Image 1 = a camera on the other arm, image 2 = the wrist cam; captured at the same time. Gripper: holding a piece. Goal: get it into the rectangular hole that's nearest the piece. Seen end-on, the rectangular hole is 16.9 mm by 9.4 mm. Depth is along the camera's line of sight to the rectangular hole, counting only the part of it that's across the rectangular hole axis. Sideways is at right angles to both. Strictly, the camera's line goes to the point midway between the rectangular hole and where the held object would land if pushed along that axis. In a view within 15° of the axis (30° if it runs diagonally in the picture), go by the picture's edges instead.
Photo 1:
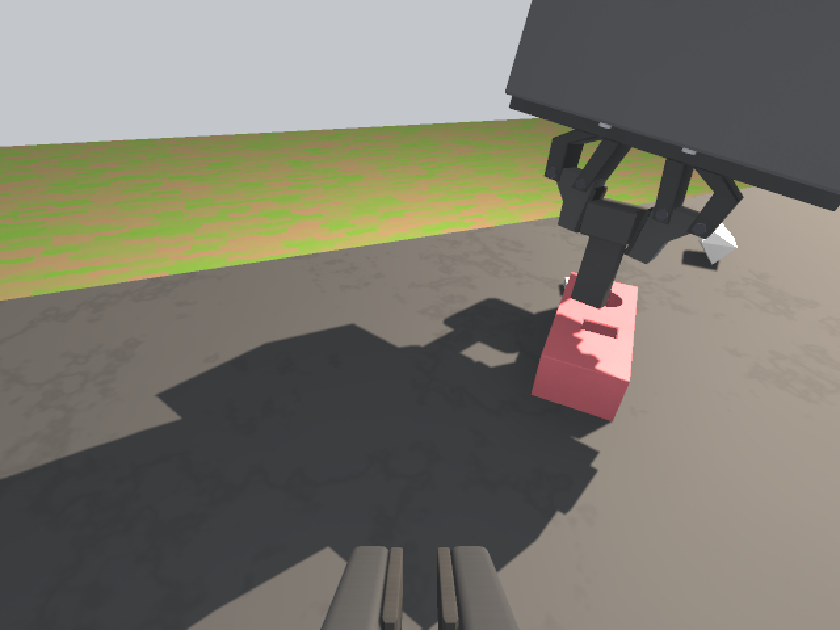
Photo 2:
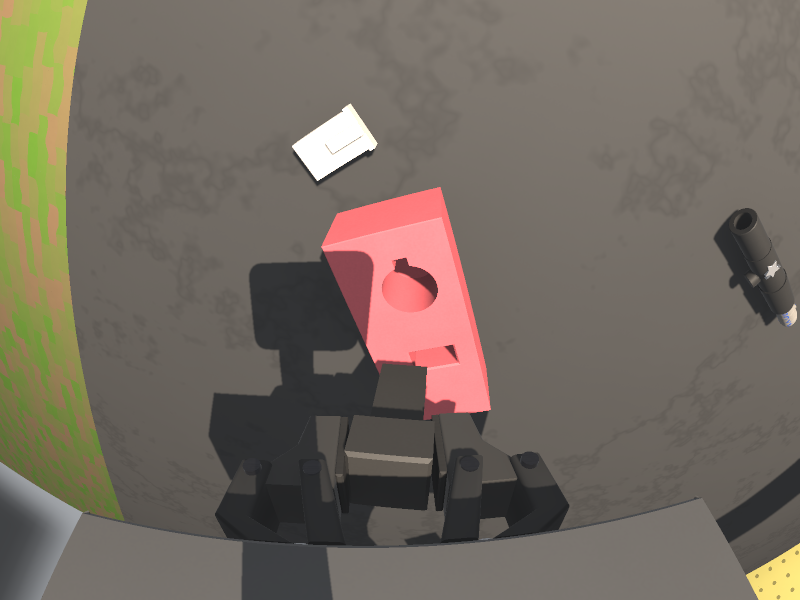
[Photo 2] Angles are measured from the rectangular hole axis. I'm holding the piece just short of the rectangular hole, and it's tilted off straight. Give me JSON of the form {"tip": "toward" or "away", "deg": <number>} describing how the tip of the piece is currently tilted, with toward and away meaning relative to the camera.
{"tip": "away", "deg": 9.9}
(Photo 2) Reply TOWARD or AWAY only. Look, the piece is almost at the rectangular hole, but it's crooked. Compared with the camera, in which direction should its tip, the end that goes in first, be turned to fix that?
TOWARD
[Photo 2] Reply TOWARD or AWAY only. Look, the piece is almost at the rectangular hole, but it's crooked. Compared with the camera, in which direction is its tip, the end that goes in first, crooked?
AWAY
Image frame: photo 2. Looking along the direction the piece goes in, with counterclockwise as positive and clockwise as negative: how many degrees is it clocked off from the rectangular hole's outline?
-17.3°
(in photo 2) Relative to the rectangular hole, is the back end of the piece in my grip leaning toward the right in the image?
No
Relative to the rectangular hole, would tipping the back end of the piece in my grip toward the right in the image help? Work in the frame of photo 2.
Yes
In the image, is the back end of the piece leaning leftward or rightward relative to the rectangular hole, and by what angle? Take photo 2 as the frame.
Leftward, 1.6°
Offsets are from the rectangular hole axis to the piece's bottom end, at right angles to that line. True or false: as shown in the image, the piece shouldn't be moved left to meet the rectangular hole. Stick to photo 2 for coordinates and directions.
True
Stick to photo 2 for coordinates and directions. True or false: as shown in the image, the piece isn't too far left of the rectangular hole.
False
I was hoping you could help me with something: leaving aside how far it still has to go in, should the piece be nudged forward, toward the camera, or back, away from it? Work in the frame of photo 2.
back
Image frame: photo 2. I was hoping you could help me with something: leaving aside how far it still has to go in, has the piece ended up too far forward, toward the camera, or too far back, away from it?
forward
